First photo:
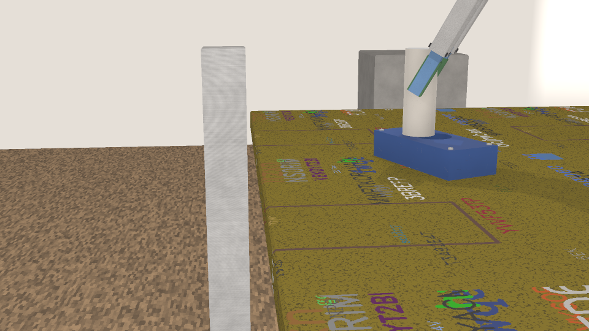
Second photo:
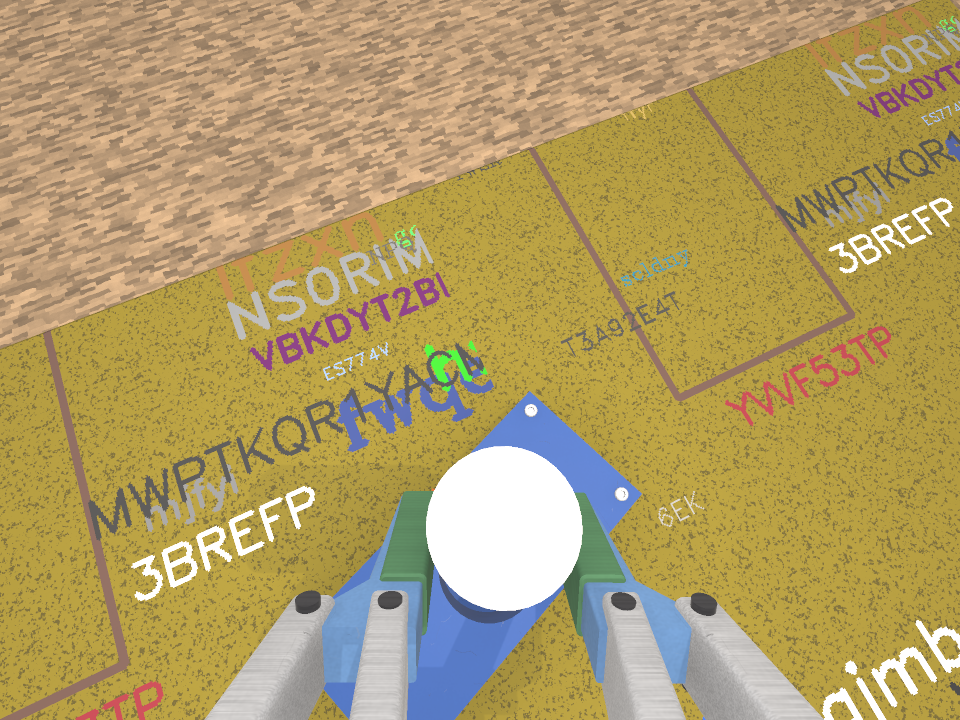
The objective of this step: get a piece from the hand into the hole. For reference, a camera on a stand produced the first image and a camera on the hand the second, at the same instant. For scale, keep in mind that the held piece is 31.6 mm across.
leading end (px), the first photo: [418, 134]
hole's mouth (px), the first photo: [433, 136]
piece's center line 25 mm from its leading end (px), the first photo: [419, 108]
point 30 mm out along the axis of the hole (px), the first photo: [435, 105]
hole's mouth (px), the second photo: [489, 567]
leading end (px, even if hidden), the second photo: [488, 522]
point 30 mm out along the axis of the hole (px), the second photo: [493, 576]
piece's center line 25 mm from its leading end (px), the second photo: [491, 522]
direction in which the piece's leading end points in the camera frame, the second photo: [-0.02, 0.30, 0.95]
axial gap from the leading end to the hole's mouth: 1 mm
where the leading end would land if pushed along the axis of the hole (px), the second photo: [488, 522]
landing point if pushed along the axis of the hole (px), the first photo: [418, 135]

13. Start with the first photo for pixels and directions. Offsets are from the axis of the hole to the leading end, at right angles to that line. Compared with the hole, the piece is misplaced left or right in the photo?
Left

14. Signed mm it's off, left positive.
15 mm

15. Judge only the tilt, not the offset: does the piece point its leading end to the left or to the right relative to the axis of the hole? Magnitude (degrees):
left, 0.1 deg

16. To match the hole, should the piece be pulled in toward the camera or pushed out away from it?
Pulled in

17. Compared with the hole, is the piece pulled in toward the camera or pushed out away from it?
Pushed out
